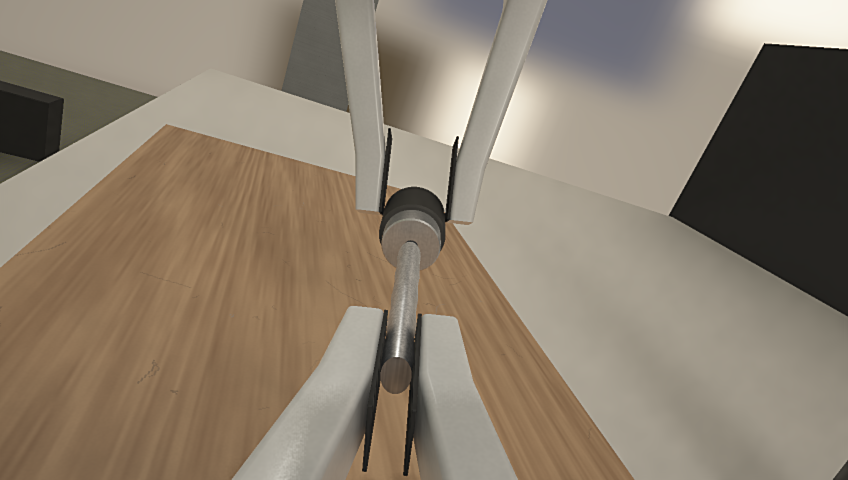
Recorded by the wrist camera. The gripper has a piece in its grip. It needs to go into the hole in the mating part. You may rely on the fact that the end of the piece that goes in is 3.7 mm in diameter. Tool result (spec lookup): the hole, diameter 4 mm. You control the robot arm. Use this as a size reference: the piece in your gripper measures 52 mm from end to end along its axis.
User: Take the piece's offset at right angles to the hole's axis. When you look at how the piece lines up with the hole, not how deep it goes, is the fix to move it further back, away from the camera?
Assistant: Yes
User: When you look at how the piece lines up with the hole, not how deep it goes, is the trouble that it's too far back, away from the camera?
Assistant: No
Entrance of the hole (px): (410, 246)
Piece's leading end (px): (410, 247)
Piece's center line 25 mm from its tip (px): (404, 296)
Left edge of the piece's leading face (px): (403, 246)
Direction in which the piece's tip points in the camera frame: [0.02, -0.42, 0.91]
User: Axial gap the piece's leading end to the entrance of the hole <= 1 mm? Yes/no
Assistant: No
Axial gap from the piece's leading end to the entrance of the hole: 7 mm
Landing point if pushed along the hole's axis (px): (411, 236)
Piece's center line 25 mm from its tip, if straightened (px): (404, 296)
